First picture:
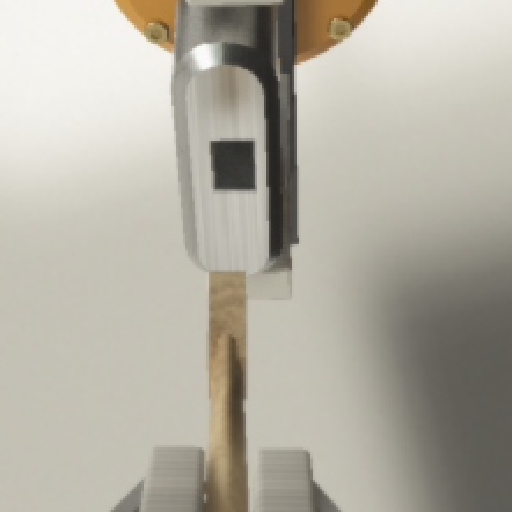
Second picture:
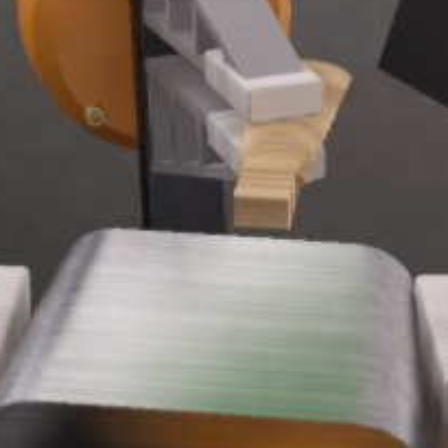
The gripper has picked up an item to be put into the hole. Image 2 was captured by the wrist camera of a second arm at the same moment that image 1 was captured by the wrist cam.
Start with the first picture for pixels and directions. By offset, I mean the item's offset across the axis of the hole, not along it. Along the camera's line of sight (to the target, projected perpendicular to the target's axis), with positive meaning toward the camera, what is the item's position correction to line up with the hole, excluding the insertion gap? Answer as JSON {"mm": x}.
{"mm": 3}

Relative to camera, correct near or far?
Near

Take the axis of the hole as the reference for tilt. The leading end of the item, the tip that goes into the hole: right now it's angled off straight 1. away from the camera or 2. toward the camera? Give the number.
2
